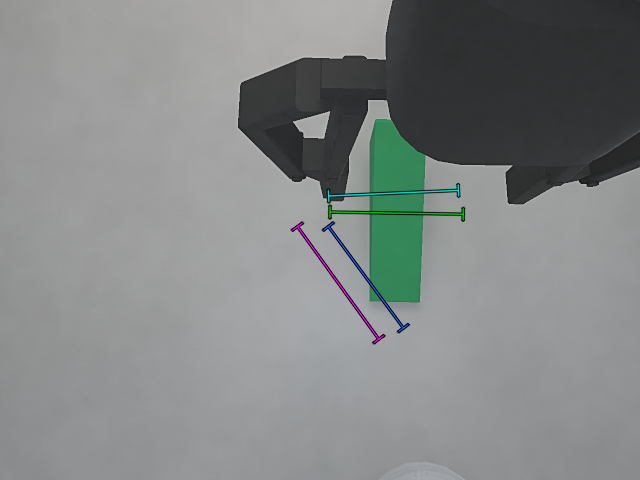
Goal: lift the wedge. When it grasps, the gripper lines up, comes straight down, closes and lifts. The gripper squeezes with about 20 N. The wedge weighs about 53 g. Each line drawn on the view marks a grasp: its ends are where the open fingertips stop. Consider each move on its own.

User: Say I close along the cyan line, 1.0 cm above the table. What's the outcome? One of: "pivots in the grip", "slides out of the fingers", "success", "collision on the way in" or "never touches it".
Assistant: success

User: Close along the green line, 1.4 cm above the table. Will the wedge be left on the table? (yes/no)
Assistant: no

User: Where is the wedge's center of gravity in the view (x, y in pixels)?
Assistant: (395, 192)
